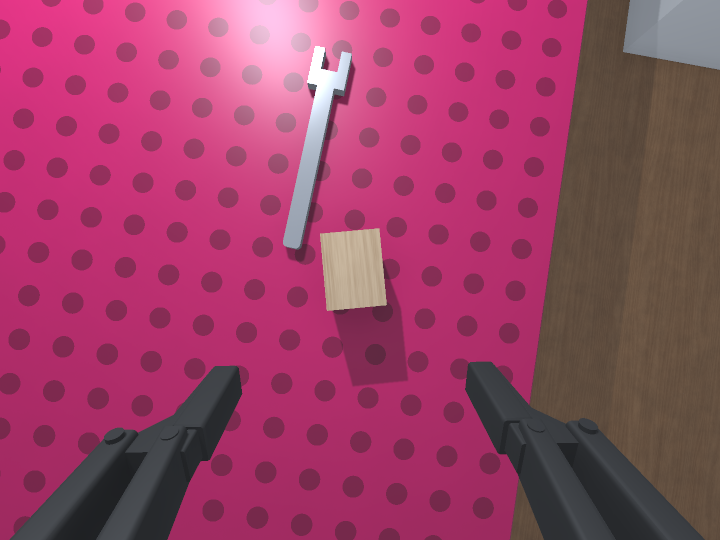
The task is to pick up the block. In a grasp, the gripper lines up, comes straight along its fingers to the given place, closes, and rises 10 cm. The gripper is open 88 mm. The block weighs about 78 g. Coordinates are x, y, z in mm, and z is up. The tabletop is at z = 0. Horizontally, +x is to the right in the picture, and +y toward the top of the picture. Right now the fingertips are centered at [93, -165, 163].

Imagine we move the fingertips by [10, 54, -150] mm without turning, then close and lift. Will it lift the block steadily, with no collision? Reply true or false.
true

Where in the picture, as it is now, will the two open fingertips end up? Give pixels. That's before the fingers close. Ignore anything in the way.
[314, 264] and [415, 263]

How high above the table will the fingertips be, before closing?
14 mm

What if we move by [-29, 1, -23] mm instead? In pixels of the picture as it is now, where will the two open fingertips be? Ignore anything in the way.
[194, 362] and [385, 359]

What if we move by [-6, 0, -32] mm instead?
[252, 360] and [430, 357]
